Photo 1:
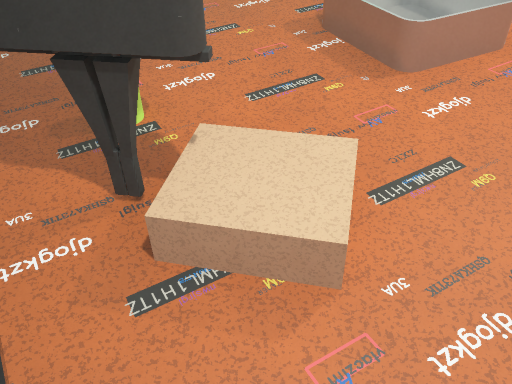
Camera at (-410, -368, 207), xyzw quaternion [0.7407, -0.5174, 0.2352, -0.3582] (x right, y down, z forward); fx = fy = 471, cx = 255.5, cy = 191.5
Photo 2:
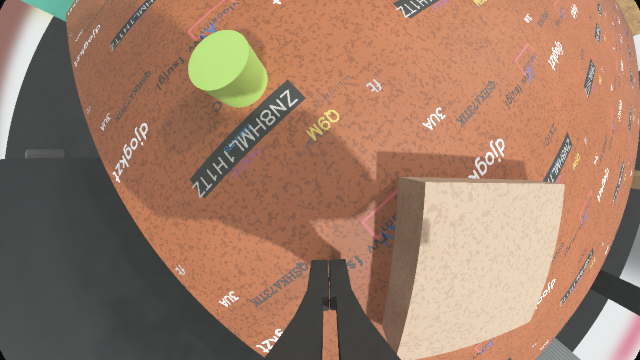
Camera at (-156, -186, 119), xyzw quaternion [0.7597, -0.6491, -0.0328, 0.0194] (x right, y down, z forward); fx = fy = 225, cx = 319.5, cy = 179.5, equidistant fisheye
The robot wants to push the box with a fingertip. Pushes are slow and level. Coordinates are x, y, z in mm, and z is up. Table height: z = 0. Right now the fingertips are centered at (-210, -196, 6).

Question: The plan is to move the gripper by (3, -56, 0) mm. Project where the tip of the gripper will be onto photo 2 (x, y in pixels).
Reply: (423, 269)

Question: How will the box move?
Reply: It slides along with almost no turn.
